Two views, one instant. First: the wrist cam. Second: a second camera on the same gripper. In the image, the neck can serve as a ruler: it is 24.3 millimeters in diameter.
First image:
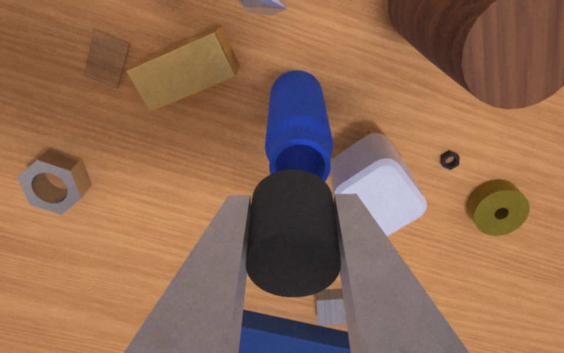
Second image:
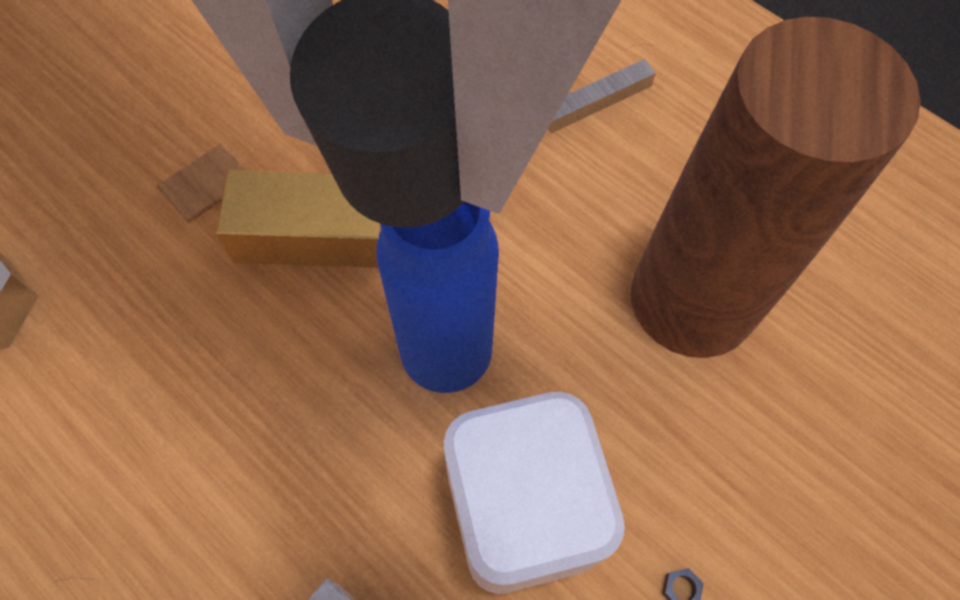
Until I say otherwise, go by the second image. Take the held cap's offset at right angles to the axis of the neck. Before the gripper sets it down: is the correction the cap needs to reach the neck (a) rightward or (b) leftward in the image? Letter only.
a
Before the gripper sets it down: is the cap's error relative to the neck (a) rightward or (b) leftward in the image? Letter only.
b
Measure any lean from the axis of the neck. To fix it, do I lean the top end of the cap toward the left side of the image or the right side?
Right side
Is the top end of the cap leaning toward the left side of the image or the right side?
Left side
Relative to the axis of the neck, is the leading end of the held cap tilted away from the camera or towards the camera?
away
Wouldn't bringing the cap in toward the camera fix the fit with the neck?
No
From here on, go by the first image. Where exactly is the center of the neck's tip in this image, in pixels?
(299, 167)
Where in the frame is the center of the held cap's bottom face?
(292, 201)
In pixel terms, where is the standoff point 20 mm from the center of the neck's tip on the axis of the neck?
(301, 193)
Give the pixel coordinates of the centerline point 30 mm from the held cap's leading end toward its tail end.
(293, 265)
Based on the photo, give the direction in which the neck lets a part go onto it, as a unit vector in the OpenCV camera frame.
[0.01, -0.47, 0.88]
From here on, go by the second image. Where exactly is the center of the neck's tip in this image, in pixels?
(434, 208)
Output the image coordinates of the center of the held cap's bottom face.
(408, 158)
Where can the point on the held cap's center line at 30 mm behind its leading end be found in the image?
(382, 70)
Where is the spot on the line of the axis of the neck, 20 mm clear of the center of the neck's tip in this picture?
(429, 155)
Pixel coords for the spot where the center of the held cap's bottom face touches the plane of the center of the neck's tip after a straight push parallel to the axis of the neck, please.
(415, 213)
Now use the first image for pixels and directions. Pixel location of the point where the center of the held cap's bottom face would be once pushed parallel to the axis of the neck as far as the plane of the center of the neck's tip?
(291, 173)
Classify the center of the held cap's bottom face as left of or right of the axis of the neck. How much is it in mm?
left, 3.2 mm
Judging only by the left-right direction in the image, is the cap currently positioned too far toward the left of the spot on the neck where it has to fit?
Yes
